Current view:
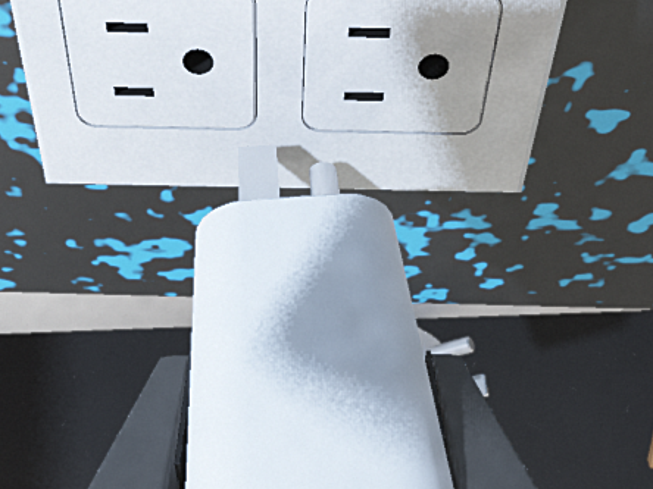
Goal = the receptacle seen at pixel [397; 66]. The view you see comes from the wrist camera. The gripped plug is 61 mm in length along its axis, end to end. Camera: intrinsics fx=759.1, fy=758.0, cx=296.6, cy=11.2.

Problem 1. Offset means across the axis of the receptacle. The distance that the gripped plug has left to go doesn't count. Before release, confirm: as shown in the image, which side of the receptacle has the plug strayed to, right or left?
Left

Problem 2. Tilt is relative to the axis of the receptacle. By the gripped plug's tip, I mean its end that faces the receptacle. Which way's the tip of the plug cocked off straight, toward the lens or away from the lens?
Toward

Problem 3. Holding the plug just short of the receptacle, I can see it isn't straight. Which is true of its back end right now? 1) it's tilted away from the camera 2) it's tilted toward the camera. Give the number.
1

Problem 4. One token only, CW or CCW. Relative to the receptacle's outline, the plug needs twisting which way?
CW

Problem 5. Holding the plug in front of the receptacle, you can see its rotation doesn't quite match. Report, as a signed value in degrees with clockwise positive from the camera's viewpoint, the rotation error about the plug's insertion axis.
-2 degrees

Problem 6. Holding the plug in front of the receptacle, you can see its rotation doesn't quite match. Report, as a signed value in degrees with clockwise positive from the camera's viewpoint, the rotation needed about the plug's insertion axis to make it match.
+2 degrees

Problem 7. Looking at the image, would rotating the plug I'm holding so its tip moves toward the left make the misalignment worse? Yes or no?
Yes

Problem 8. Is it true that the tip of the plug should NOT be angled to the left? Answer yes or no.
yes

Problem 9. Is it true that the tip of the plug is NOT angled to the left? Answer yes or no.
no

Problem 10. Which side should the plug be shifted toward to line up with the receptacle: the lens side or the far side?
the lens side

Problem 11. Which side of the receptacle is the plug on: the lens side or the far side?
the far side

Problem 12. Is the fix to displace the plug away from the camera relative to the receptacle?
No
